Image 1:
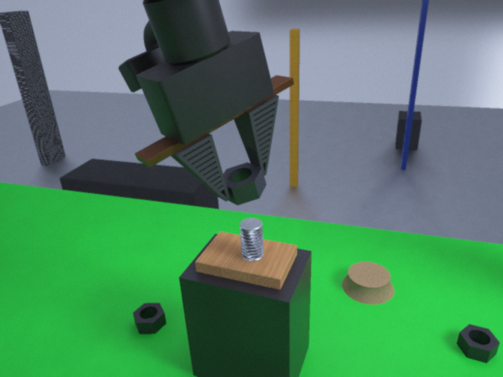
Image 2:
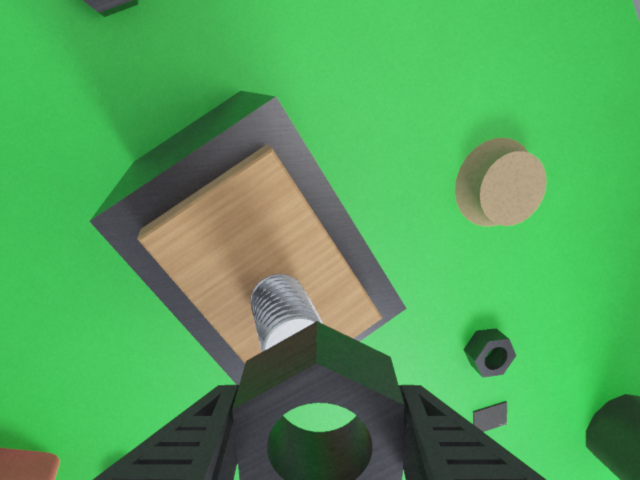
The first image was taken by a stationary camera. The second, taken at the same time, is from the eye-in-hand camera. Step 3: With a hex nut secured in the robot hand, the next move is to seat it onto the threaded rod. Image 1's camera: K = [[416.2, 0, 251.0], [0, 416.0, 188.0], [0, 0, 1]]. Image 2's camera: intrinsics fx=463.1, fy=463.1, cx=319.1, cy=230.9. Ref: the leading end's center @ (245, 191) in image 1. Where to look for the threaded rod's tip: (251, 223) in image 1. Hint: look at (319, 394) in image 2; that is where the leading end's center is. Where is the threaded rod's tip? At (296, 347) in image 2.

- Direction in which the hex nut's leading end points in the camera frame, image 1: [0.26, 0.80, 0.54]
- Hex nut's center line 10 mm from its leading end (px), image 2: (319, 423)
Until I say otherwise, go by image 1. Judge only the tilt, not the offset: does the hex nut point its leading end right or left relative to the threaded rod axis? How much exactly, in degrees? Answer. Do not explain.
12.9 degrees right
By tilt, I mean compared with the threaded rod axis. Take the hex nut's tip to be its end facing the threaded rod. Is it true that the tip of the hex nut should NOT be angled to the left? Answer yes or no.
no
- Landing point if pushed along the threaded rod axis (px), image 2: (294, 331)
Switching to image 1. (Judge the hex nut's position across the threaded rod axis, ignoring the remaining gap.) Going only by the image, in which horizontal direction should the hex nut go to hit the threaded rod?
Rightward
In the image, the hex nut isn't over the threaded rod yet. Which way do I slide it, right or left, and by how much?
Right, 3.5 mm
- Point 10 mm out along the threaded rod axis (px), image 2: (304, 367)
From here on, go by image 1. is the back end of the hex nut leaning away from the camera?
no
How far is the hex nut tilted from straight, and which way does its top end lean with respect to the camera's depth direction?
7.2 degrees, top end toward the camera
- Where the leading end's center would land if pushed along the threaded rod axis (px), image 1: (246, 221)
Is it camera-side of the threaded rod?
No.
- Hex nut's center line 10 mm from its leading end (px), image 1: (242, 181)
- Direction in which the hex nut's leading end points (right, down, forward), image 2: [0.00, -0.28, 0.96]
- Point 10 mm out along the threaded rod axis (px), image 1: (250, 213)
